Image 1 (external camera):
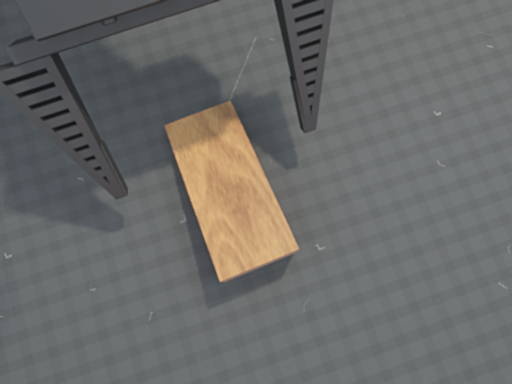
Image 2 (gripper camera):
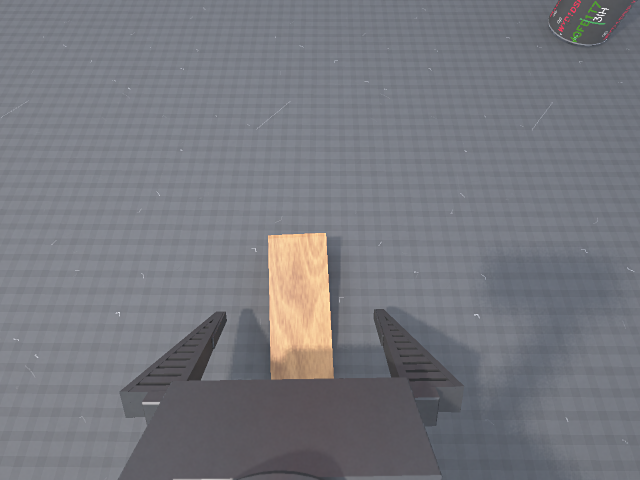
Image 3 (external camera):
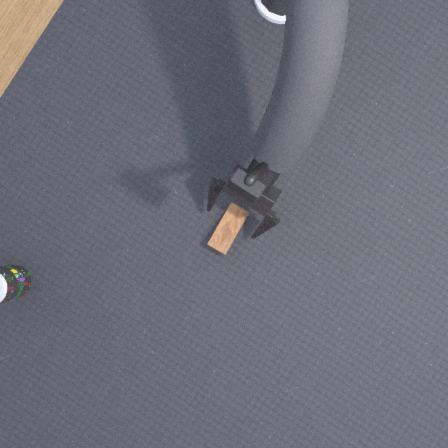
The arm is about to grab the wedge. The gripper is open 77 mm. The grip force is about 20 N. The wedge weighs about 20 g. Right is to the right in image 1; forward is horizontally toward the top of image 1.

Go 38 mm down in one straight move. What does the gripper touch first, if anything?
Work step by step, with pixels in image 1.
Path of the gripper's tip: (216, 161) to (223, 182)
Height above the table: 20 mm to -18 mm
After 19 mm, a finger hits the table at (304, 140).
Answer: The table
